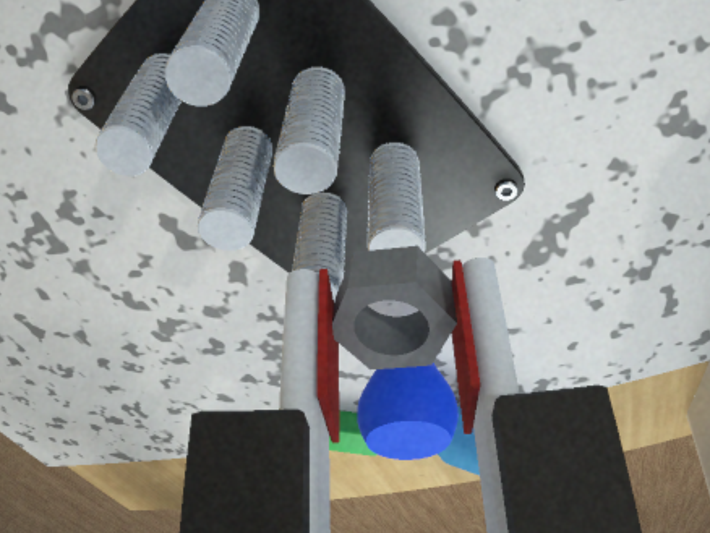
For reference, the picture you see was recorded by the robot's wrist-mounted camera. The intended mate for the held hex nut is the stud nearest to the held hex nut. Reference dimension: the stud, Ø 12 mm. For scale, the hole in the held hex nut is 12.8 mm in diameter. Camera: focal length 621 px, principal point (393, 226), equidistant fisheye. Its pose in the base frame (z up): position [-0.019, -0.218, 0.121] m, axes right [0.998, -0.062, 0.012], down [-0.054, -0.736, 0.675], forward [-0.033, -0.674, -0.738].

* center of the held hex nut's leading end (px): (395, 290)
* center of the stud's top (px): (396, 248)
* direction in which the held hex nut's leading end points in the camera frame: [0.06, -0.56, 0.83]
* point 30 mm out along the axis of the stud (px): (398, 373)
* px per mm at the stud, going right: 5.0
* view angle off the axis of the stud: 44.5°
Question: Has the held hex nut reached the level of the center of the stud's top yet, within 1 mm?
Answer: no
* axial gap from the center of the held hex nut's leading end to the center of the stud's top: 14.1 mm
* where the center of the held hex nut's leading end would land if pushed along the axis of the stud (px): (394, 237)
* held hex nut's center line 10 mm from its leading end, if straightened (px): (395, 334)
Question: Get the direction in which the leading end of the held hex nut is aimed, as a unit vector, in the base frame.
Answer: [0.06, -0.15, -0.99]
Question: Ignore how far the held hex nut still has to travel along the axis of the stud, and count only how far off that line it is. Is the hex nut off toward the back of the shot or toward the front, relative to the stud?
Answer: Toward the front
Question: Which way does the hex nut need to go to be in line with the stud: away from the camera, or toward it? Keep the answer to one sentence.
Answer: It needs to go away from the camera.
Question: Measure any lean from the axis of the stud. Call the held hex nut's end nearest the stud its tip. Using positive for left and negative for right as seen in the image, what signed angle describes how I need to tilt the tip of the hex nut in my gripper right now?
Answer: 4.0°
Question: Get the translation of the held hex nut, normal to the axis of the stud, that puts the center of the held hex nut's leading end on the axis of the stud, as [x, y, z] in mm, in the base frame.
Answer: [0.2, -3.3, 0.0]
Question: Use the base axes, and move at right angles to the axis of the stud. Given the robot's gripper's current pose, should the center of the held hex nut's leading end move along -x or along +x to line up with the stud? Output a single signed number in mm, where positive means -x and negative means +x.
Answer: -0.2
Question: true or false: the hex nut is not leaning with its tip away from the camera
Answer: false
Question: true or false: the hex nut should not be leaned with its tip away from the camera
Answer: true
